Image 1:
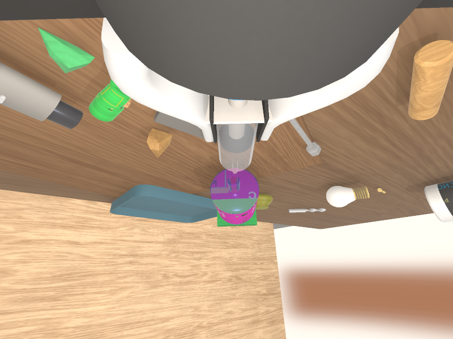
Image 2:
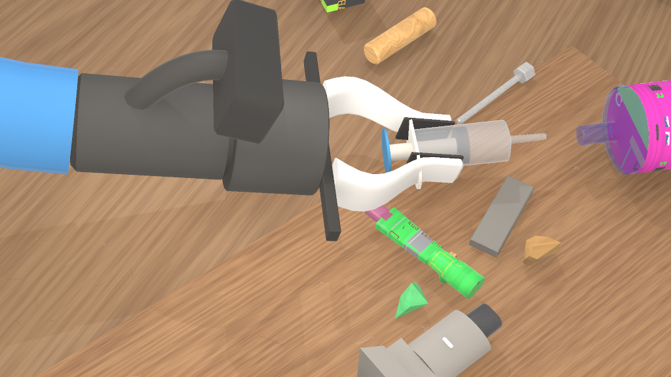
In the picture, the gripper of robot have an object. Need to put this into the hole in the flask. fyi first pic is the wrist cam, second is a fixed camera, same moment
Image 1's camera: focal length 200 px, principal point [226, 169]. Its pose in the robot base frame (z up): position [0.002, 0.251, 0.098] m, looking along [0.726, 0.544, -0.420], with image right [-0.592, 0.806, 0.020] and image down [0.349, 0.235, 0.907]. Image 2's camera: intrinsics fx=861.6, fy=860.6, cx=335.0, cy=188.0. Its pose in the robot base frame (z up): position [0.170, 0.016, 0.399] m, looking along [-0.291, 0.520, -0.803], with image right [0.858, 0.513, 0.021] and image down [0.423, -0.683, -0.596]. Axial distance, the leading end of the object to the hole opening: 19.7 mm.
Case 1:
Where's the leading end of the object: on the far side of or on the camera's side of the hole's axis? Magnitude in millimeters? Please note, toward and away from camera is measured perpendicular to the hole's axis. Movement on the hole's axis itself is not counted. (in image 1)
camera's side, 1 mm
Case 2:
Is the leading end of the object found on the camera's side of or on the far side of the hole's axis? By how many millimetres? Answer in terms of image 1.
camera's side, 1 mm
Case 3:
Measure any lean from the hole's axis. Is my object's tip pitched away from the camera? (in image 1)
No.
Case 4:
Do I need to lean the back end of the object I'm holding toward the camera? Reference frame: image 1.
Yes.
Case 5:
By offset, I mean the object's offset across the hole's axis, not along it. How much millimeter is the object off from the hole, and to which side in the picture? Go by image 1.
2 mm to the right
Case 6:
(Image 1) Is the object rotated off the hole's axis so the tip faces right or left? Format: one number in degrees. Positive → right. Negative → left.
-3
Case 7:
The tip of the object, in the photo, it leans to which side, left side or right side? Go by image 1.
left
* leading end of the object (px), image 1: [234, 172]
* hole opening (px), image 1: [233, 180]
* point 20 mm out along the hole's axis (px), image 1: [232, 171]
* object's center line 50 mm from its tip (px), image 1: [236, 134]
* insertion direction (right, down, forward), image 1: [0.07, 0.42, 0.91]
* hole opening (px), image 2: [579, 135]
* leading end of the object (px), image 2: [545, 136]
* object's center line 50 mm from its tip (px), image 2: [457, 145]
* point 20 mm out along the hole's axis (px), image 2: [545, 139]
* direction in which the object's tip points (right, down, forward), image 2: [0.99, -0.11, 0.04]
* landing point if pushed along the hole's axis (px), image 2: [579, 132]
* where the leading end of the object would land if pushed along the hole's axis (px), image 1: [235, 180]
